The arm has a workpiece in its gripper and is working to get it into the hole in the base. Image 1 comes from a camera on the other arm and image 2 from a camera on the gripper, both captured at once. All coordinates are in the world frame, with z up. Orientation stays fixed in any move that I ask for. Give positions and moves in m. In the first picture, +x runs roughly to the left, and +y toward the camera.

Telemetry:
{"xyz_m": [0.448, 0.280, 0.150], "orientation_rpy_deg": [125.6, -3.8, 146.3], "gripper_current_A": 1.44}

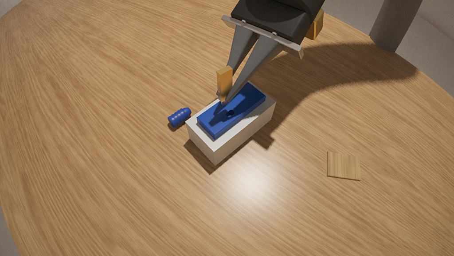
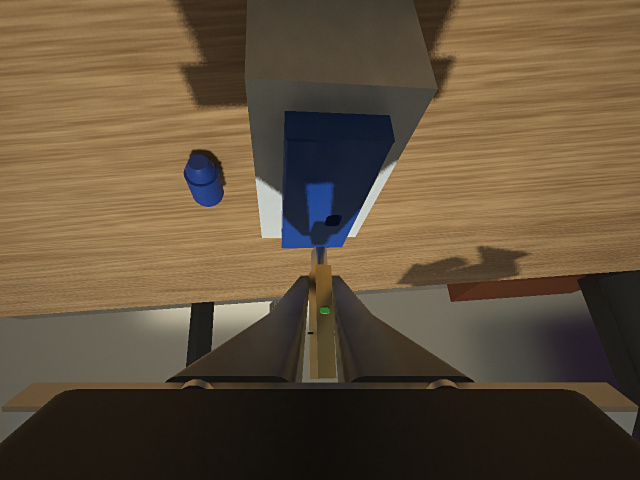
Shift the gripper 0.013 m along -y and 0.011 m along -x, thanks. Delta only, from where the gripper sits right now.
[-0.011, -0.013, 0.000]
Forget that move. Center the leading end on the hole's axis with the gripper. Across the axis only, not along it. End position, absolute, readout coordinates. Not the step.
[0.443, 0.284, 0.150]
